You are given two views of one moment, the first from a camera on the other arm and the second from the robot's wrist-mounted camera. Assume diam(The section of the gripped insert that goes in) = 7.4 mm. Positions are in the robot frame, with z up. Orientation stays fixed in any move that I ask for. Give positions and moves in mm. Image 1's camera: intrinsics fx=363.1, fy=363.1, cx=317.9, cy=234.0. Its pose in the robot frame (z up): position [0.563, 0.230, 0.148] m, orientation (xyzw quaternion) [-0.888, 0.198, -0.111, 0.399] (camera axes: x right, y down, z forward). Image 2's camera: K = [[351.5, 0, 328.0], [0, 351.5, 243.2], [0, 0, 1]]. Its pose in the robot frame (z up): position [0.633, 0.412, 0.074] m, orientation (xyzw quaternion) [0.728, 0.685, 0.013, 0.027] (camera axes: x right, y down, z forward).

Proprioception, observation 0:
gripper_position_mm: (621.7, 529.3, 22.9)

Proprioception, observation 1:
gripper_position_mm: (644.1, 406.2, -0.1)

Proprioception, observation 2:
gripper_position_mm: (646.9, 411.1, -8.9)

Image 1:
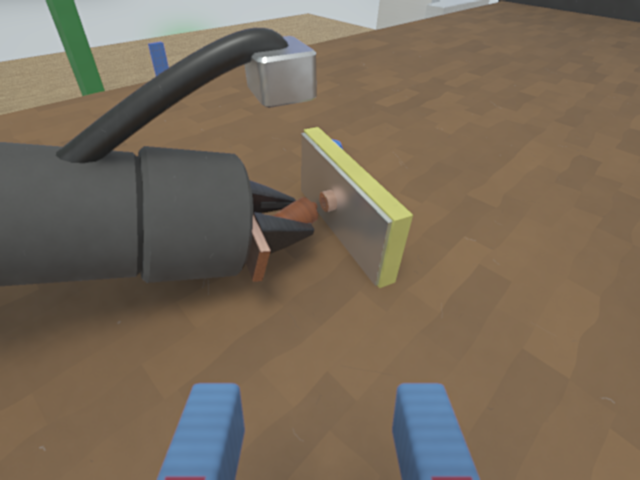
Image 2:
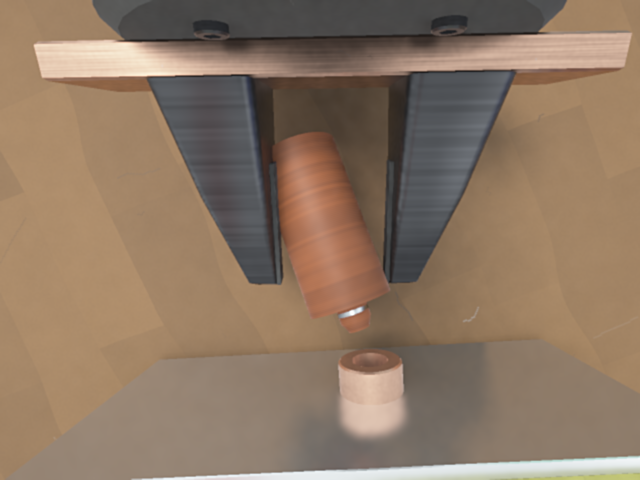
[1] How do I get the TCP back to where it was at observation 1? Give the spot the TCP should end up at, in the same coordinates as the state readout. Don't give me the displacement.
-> (644.1, 406.2, -0.1)
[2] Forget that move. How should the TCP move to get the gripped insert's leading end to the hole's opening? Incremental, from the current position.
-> (7.9, 2.1, -1.2)
